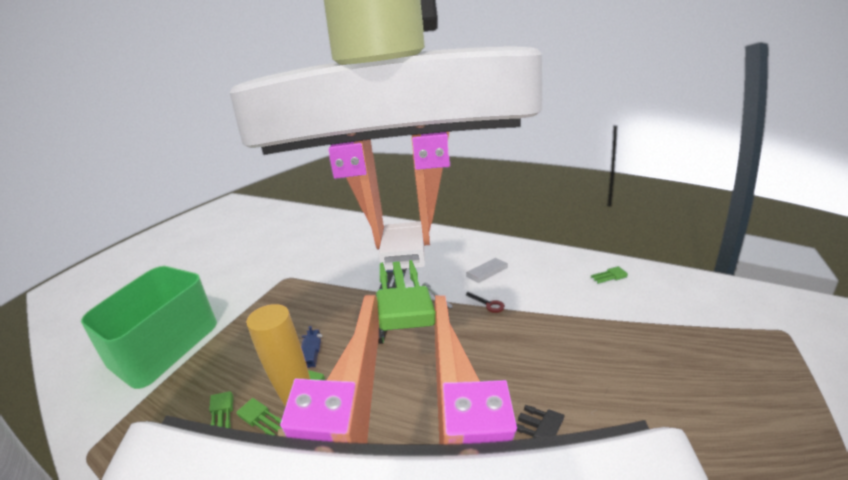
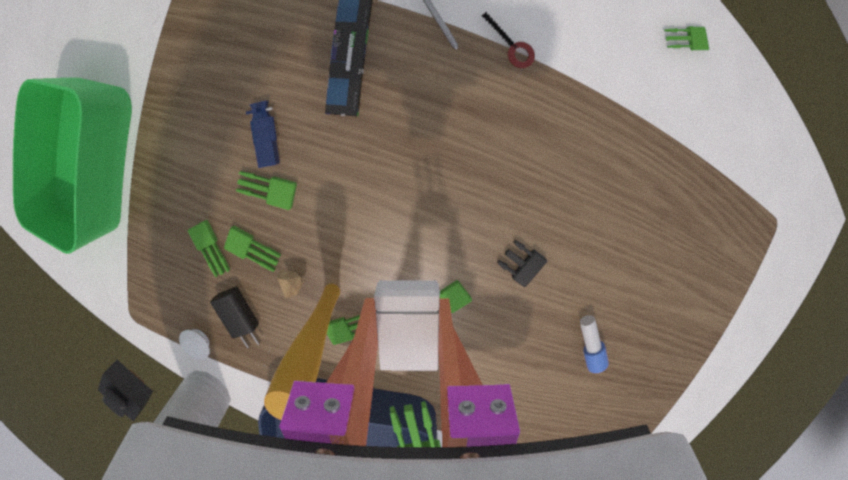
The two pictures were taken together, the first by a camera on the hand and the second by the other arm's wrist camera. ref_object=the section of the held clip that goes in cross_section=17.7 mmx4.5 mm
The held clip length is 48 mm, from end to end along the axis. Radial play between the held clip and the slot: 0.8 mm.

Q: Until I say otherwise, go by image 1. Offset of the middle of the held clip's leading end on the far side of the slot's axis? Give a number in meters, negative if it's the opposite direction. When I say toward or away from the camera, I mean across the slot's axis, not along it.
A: -0.0084
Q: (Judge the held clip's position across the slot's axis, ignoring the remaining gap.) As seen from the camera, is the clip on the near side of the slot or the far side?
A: near
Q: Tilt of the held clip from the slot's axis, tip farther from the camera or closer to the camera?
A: Farther
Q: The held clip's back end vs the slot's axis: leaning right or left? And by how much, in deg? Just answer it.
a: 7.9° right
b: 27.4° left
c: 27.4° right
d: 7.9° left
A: a
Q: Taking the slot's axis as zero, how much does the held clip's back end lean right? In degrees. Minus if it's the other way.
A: 7.9
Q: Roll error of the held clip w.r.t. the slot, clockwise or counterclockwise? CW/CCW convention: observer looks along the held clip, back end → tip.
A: Clockwise
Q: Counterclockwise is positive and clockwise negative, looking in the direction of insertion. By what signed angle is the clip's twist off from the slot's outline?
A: -5.2°
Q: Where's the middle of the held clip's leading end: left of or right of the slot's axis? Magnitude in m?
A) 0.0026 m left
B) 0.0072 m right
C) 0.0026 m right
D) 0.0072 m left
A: A
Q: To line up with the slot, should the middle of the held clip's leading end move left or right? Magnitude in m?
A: Right, 0.0026 m
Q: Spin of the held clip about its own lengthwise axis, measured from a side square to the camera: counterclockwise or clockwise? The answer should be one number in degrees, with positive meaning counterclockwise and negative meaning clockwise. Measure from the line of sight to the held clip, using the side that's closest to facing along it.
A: -7.9
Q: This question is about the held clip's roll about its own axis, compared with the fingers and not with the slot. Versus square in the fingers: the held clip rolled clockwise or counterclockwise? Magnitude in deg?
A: Counterclockwise, 0.3°
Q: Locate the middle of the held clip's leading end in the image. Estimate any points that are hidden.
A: (396, 265)
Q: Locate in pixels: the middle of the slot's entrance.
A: (401, 259)
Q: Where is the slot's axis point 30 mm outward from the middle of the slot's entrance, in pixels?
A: (399, 291)
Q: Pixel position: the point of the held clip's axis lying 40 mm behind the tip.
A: (405, 310)
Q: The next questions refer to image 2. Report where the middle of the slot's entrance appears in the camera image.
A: (409, 362)
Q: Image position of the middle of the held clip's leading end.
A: (407, 407)
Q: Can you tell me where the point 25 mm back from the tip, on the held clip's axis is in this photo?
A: (417, 443)
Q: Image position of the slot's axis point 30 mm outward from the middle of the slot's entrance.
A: (410, 408)
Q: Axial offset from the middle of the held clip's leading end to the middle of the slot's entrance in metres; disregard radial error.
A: 0.0199 m
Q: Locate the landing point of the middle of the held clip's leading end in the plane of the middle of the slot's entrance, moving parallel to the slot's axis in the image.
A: (406, 375)
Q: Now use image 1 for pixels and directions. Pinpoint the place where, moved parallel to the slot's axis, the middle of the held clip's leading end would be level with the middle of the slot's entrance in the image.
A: (398, 246)
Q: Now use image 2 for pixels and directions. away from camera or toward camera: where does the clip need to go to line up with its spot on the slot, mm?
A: away from camera, 8.7 mm
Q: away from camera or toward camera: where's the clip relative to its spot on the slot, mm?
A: toward camera, 8.7 mm
